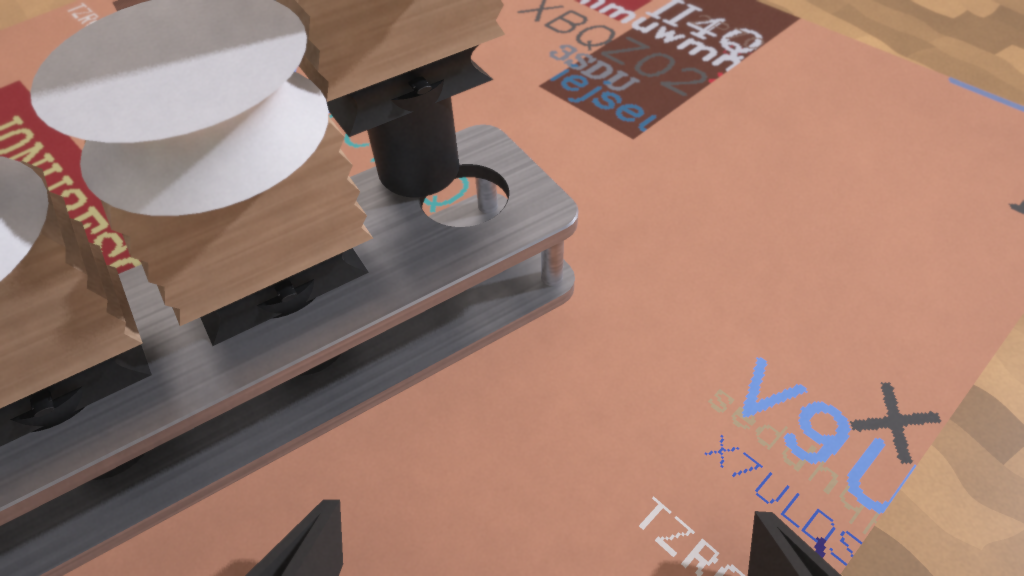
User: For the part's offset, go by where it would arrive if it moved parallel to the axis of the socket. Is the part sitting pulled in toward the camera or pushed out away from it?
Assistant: Pushed out away from the camera, 9 mm.
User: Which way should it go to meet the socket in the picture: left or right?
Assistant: Right
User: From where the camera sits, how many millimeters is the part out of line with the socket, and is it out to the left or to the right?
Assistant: 9 mm, to the left
